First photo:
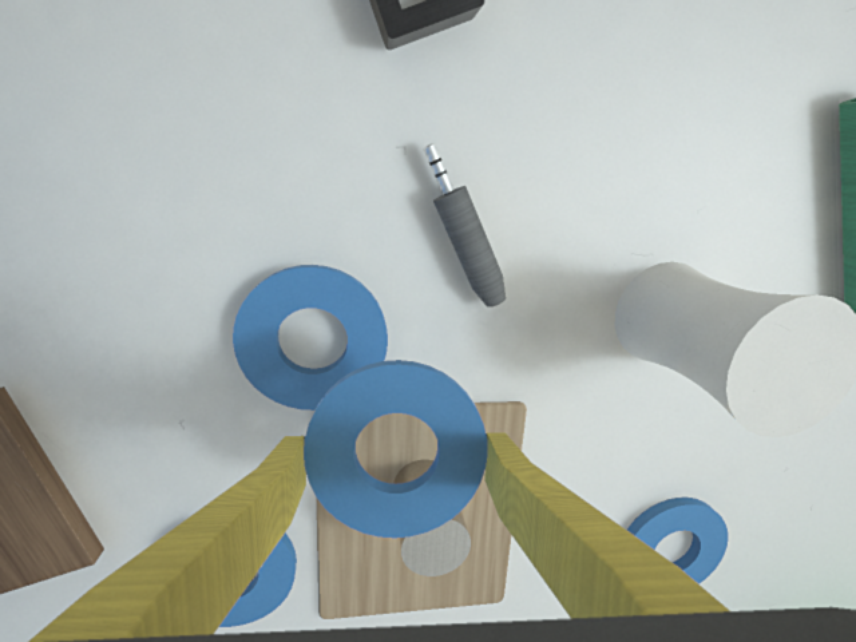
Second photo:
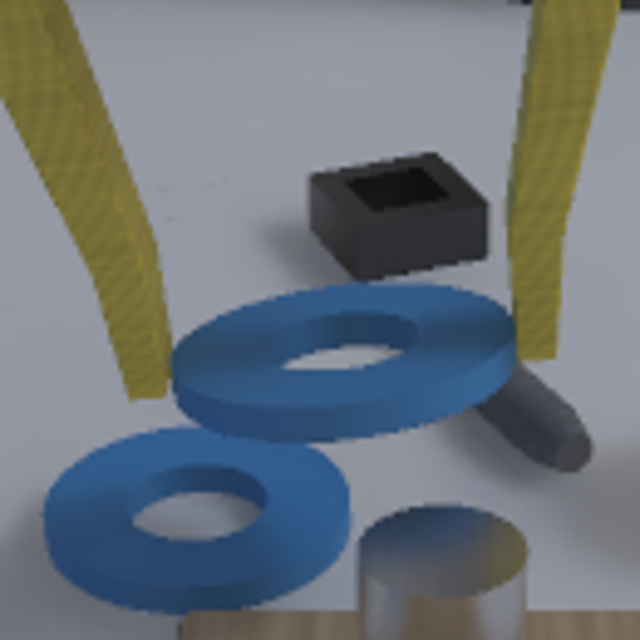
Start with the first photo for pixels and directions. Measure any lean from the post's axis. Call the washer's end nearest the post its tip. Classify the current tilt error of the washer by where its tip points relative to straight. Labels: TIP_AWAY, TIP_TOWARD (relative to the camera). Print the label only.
TIP_AWAY

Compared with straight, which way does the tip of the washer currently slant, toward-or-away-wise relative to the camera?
Away from the camera

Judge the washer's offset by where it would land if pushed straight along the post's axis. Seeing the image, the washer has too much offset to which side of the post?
The left

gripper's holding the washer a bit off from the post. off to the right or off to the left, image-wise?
to the left

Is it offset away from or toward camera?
Toward

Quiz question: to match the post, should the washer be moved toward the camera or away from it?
Away from it

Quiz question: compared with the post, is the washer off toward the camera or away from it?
Toward it

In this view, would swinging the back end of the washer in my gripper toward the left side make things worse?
Yes

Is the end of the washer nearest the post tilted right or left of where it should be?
right
